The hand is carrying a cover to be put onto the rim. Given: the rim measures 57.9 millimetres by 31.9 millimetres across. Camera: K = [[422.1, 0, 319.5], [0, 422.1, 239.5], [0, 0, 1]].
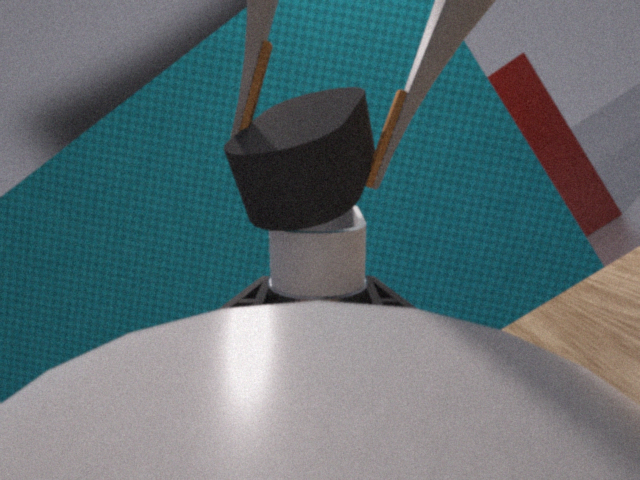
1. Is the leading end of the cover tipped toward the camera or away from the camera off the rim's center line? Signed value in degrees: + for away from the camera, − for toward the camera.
16
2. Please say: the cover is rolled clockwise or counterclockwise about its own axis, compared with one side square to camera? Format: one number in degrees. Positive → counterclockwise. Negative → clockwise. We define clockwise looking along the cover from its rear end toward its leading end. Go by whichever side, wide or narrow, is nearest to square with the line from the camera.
-22
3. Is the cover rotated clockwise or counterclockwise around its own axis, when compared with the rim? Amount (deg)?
clockwise, 18 degrees
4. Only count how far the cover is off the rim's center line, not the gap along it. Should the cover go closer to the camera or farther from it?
Farther
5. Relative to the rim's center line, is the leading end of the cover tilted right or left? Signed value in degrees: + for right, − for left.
13
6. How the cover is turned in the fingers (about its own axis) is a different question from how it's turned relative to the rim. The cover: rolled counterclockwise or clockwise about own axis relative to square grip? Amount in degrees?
clockwise, 11 degrees
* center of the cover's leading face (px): (316, 183)
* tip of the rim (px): (317, 214)
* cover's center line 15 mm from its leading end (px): (306, 141)
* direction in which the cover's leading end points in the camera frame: [0.23, 0.84, 0.49]
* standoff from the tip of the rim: 11.7 mm
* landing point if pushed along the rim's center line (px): (317, 217)
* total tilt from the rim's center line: 20 degrees
